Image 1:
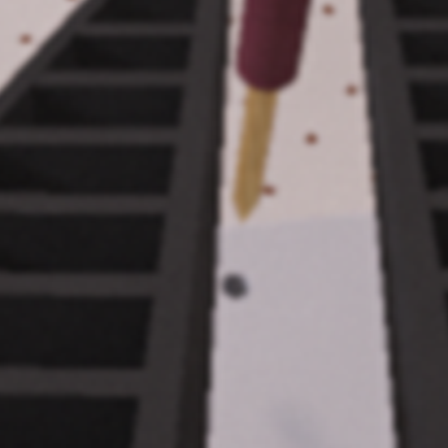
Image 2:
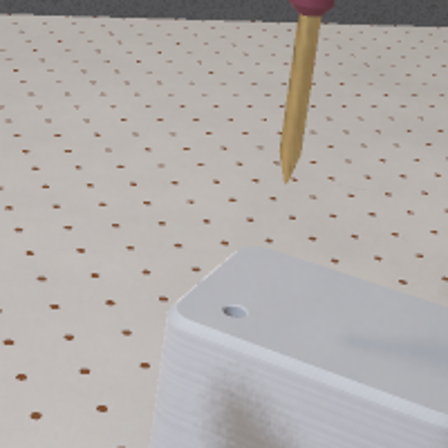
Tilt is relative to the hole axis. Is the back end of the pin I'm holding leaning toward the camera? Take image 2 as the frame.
No.
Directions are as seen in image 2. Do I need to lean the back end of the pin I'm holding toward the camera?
Yes.
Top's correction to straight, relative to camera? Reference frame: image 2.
2° toward the camera.
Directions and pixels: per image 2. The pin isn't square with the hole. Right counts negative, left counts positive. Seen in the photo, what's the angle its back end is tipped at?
2°
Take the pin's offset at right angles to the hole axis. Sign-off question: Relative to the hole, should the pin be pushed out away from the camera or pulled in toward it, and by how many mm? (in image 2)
Out away from the camera, 4 mm
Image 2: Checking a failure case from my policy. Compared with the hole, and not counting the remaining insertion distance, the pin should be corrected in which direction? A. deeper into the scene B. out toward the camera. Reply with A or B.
A
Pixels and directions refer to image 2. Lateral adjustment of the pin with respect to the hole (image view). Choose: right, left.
Left
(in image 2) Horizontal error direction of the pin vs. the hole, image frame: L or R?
R
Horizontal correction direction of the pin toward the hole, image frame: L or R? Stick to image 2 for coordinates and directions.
L
